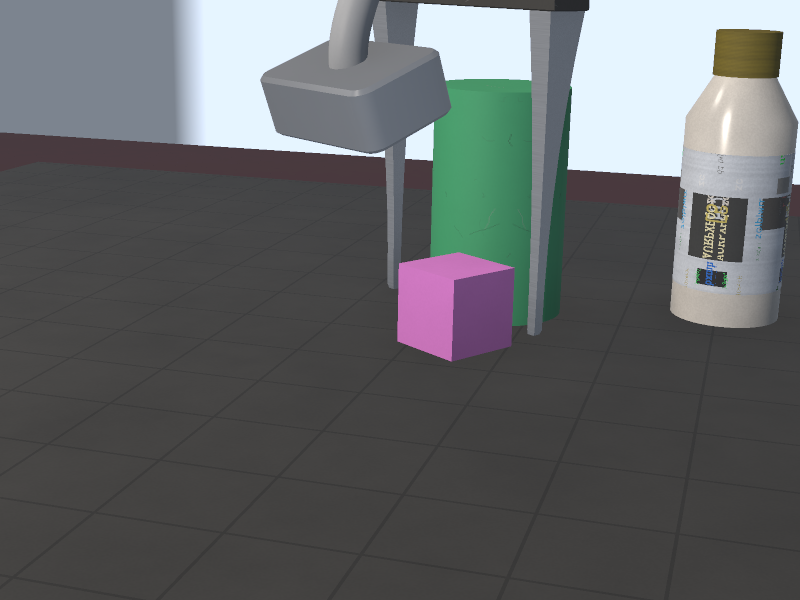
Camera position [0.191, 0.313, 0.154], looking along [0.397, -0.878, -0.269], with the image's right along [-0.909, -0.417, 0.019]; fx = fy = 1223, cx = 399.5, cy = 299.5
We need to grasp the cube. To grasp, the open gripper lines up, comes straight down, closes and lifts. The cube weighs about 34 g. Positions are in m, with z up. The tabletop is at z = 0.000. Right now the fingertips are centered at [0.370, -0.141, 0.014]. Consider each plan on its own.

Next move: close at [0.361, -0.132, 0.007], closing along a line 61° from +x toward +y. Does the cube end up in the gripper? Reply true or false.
true

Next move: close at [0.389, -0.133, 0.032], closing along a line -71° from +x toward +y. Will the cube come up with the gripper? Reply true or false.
false

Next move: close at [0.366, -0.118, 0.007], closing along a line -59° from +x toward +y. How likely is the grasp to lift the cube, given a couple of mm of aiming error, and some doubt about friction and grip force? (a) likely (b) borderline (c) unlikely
b

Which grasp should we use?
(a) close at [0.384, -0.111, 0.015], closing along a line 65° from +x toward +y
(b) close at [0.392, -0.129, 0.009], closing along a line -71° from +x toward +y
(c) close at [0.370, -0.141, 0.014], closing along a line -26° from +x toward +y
(c)

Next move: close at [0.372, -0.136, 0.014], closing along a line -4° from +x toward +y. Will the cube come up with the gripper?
Yes.

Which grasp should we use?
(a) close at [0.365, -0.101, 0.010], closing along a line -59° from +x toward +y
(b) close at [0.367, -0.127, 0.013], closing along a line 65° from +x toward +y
(b)
